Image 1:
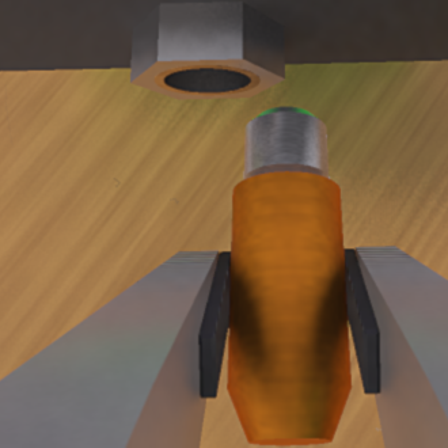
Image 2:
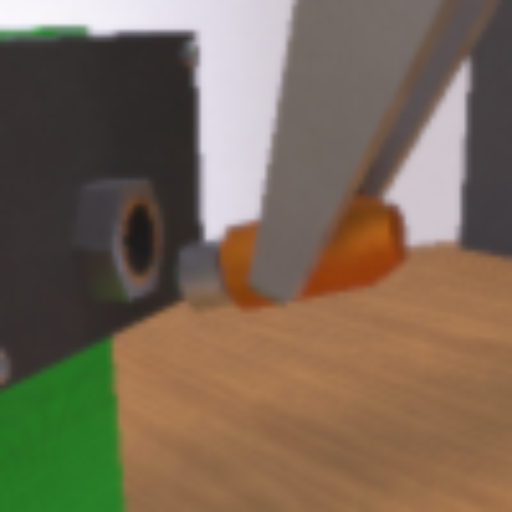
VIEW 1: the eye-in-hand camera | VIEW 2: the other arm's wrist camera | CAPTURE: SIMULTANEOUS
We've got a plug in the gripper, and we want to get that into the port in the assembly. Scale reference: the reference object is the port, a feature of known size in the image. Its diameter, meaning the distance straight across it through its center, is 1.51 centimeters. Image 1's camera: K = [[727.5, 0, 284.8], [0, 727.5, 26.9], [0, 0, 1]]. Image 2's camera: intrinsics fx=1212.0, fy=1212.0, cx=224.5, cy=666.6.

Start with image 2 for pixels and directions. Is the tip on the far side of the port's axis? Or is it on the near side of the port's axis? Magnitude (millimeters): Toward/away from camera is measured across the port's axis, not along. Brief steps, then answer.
Image 2: tip at (185, 280), port at (139, 240)
Image 1: tip at (285, 119), port at (207, 81)
Let g be the gap along the axis, d the offset away from image 2's camera, and s the offset downward in image 2
s ≈ 8.2 mm
In image 2 it looks 10.6 mm out along the axis: 0.9 g + 0.44 d - 0.01 s = 10.6
In image 1 it looks 14.3 mm across the axis (right is positive): 1.0 d - 0.08 s = 14.3
Solving: g = 4.6 mm, d = 15.0 mm
Final answer: far side, 15.0 mm

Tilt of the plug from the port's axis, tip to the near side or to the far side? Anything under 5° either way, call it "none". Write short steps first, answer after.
If it were straight, the plug would be seen about 66° from end-on
It's seen about 63° from end-on
Its rear end leans 66 - 63 = 3° to the near side, so its tip points to the far side
Final answer: none

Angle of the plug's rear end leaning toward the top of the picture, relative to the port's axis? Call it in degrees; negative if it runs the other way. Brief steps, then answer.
Tip at (185, 280)
50 mm back along its center line: (392, 235)
If it were straight, that would be at (396, 290)
The difference has a component of 55.2 px toward the top of the picture
At about 4.95 px/mm, that's 55.2 / 4.95 = 11.2 mm
Its rear end leans asin(11.2 / 50) = 13° that way, so its tip points toward the bottom of the picture
Final answer: 13
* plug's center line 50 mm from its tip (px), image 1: (290, 430)
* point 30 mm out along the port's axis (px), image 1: (205, 264)
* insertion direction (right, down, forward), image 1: [-0.02, -0.93, 0.35]
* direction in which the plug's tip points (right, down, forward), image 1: [-0.01, -0.83, 0.56]
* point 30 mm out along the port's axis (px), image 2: (268, 244)
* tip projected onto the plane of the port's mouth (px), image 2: (167, 279)
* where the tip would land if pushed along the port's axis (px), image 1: (284, 95)
